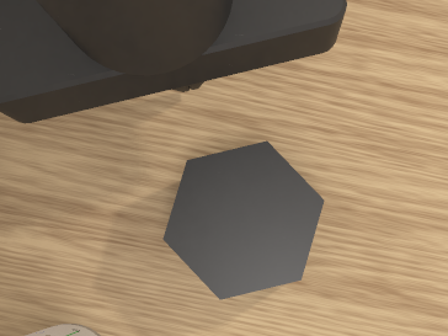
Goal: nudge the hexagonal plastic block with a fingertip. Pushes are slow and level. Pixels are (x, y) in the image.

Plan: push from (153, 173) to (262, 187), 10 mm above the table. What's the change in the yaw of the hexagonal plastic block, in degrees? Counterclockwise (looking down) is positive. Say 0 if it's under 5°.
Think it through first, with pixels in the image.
In the image, it goes mostly right.
The center of mass is at (245, 222).
The push's line passes above the center of mass.
Pushing right, above the center of mass, turns it clockwise.
Answer: -47
